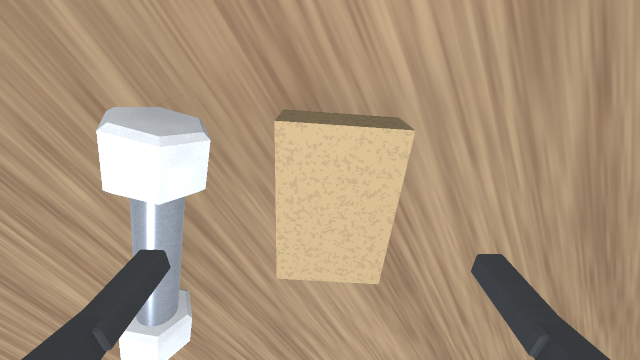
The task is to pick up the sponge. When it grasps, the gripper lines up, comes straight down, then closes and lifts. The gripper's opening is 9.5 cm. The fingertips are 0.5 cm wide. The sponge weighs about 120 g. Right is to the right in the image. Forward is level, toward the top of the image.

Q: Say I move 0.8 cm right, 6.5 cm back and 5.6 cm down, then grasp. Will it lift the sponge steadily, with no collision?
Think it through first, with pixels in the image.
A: Open fingertips: (258, 271) and (408, 273)
Their height above the table: 1.6 cm
Way in: clear.
The fingers overlap it by 1.0 cm from their tips.
They only catch its edge, so the first finger pushes it aside.
Answer: No
